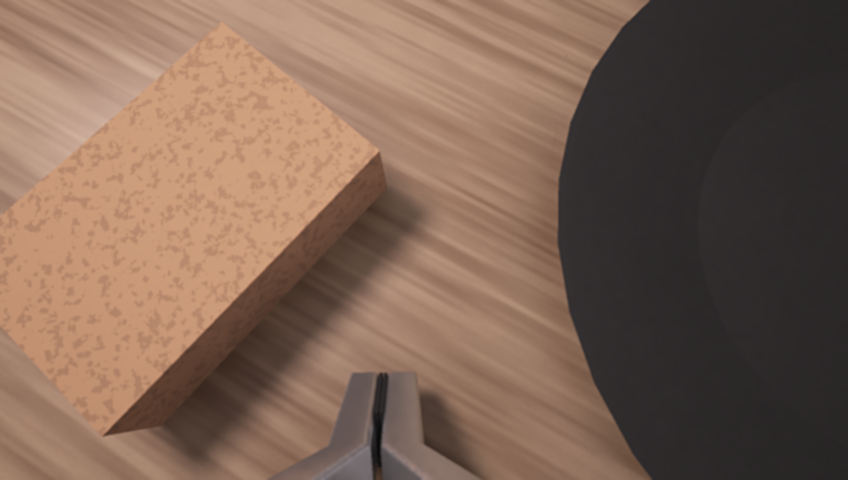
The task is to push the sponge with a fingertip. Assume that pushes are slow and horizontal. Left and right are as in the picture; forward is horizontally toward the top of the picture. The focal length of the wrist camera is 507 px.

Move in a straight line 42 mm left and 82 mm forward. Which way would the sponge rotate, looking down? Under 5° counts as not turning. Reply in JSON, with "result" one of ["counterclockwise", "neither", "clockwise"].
{"result": "counterclockwise"}
